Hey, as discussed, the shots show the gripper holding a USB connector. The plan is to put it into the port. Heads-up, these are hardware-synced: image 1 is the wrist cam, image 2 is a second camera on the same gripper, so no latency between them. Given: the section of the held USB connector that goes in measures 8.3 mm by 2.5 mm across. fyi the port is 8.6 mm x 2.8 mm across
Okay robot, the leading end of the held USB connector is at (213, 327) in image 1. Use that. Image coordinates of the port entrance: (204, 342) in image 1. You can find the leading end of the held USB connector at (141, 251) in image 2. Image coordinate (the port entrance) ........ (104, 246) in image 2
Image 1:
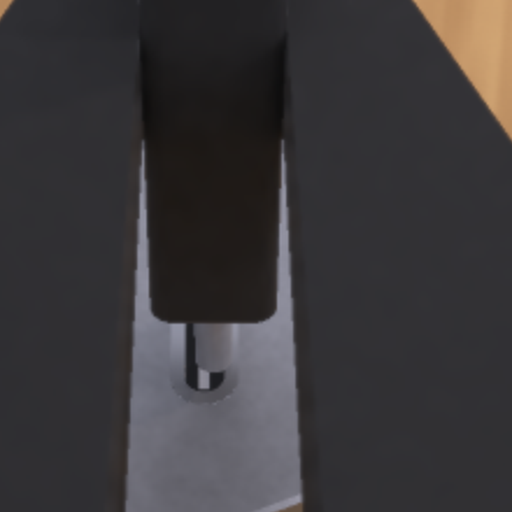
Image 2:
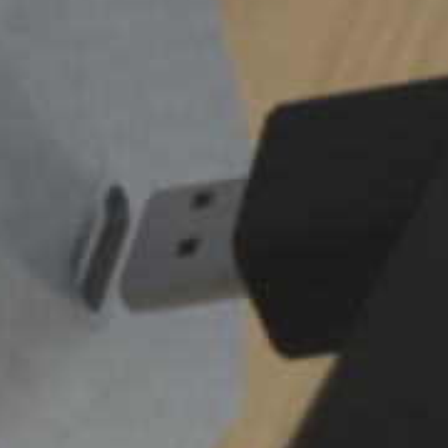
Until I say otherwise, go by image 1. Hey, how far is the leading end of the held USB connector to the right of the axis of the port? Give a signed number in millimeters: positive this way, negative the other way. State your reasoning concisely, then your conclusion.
Tip at (213, 327), port at (204, 342)
Gap along the axis ≈ 1.7 mm
Pushed straight in, it lands at (213, 343)
Its miss has a component of 9.1 px to the right
Scale that way ≈ 14.22 px/mm
Offset = 9.1 / 14.22 = 0.6 mm
Answer: +0.6
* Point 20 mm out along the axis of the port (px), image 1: (202, 131)
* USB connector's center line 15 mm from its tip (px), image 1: (213, 170)
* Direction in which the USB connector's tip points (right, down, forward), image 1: [0.01, 0.81, 0.59]
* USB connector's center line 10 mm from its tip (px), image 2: (331, 221)
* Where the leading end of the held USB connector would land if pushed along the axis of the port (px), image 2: (108, 256)
